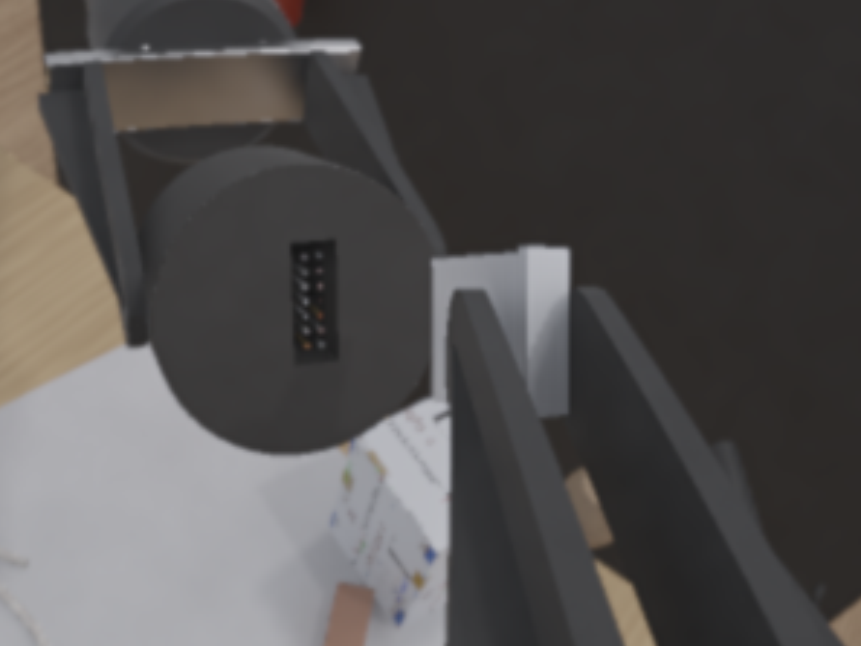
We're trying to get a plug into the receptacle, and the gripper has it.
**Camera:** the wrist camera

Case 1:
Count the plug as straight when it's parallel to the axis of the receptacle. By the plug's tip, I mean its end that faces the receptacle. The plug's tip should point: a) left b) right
b
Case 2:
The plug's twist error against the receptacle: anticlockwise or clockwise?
The twist error is clockwise.
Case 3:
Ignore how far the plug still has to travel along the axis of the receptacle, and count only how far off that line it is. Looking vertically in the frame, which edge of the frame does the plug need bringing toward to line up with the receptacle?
The bottom edge
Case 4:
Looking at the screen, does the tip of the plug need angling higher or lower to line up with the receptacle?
Higher
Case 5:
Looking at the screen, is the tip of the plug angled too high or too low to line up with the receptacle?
Too low
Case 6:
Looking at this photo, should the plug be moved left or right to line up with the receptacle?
It should be moved left.
